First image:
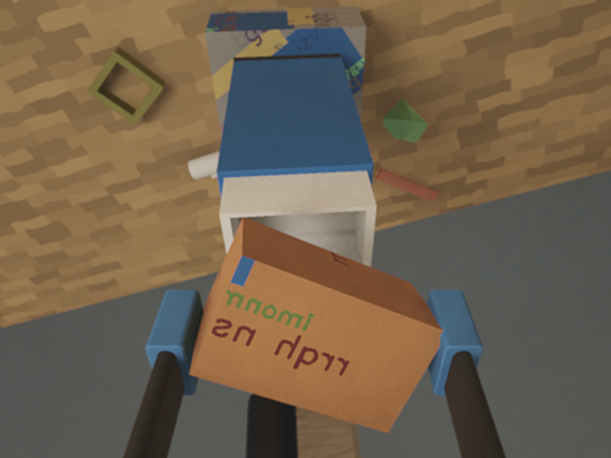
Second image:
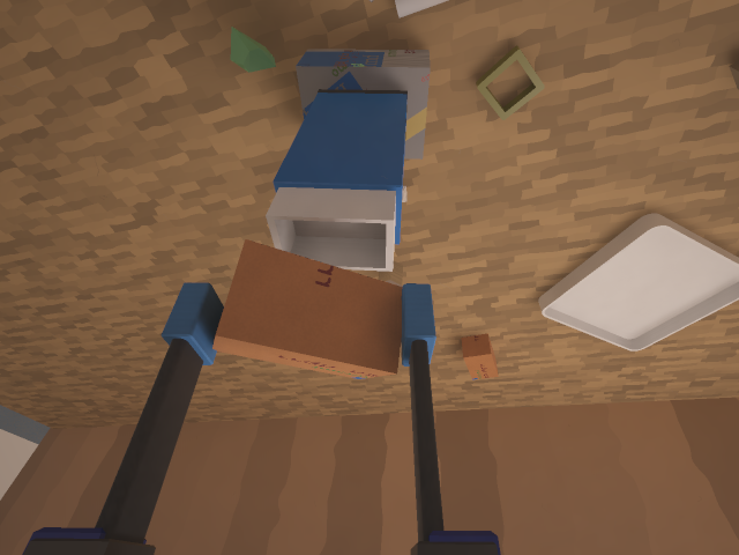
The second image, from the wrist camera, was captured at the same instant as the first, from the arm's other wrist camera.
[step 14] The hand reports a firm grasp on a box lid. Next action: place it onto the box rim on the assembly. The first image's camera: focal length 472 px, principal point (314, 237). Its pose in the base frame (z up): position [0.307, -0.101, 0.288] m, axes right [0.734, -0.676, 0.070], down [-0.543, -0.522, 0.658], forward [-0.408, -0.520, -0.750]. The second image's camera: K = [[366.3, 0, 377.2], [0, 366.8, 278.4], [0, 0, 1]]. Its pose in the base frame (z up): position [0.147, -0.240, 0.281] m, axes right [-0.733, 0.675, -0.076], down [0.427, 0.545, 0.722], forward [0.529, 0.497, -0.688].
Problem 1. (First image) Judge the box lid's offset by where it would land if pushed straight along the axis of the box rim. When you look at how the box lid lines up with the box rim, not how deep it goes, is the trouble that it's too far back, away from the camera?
Yes

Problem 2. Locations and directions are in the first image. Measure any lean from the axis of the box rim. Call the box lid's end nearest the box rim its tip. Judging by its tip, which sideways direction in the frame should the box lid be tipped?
Right

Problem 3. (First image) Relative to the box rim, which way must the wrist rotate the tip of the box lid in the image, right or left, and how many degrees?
Right, 5 degrees

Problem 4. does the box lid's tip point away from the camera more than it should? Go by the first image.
yes

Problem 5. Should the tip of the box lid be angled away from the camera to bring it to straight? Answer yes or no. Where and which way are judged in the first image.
no

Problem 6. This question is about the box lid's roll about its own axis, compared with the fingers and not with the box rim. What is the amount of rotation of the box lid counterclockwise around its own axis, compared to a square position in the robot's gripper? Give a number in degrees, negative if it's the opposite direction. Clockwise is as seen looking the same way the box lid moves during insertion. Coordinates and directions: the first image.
-25

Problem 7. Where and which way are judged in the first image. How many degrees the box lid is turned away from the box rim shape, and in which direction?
28° clockwise

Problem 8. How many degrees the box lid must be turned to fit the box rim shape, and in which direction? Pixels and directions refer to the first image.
28° counterclockwise
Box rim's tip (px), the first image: (299, 242)
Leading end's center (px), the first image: (307, 298)
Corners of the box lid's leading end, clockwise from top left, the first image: (243, 216), (410, 282), (362, 367), (200, 314)
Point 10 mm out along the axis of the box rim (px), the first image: (301, 262)
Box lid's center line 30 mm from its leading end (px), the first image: (321, 351)
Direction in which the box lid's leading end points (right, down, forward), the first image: [-0.13, -0.34, 0.93]
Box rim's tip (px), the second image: (332, 245)
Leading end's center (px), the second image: (318, 279)
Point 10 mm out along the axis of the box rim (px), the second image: (328, 261)
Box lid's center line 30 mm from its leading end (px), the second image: (301, 360)
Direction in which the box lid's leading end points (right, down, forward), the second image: [0.14, -0.92, 0.37]
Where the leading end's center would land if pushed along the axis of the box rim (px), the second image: (329, 239)
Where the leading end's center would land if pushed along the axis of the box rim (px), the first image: (303, 248)
